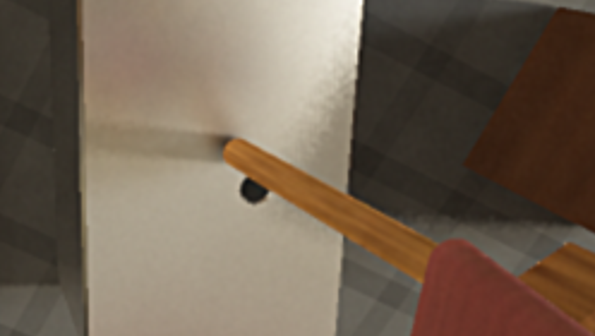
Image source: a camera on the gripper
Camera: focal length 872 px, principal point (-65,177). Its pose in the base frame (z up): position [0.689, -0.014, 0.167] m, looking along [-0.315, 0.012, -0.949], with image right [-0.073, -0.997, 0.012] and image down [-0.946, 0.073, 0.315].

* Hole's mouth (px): (256,188)
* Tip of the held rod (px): (237,152)
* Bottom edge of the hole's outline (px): (254,203)
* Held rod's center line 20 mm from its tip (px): (309,194)
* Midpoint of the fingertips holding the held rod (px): (539,316)
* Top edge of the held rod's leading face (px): (238,138)
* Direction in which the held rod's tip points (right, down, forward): [-0.17, -0.31, 0.93]
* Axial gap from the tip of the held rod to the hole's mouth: 0.1 cm
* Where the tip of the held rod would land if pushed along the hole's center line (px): (234,149)
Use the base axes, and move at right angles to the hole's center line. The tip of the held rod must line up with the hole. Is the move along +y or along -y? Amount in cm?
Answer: 0.4 cm -y
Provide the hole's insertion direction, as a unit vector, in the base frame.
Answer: [0.00, 0.00, -1.00]
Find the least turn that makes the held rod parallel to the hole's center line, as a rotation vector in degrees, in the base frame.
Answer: [-9, 1, 0]
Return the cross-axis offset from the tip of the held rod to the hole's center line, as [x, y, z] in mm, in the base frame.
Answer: [-6.9, -3.8, 0.0]
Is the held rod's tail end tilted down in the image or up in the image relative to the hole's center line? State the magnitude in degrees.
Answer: 0°
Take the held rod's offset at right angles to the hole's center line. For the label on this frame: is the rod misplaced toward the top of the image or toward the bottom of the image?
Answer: Top
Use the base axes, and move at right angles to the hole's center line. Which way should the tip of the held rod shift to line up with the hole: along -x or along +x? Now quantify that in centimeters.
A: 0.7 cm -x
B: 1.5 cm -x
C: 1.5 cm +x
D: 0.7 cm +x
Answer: A
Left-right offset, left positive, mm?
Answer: 4 mm
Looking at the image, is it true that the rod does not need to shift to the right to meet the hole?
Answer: No
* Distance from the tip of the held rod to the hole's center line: 0.8 cm
